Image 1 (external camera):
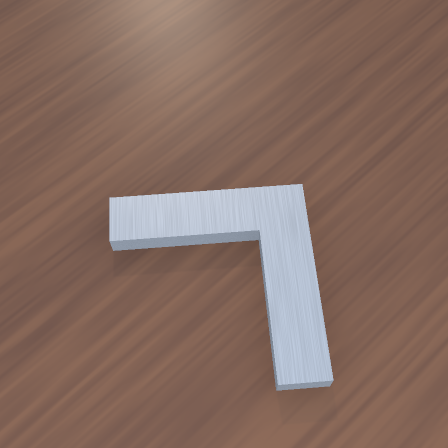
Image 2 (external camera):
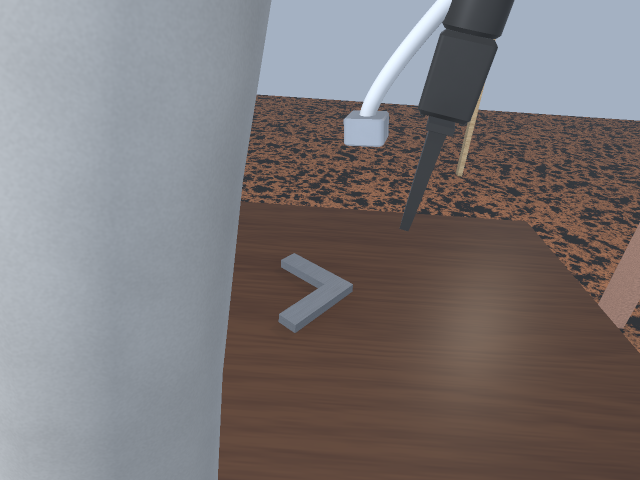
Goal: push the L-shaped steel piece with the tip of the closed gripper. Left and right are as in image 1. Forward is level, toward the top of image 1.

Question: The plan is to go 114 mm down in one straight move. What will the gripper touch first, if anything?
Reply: Nothing
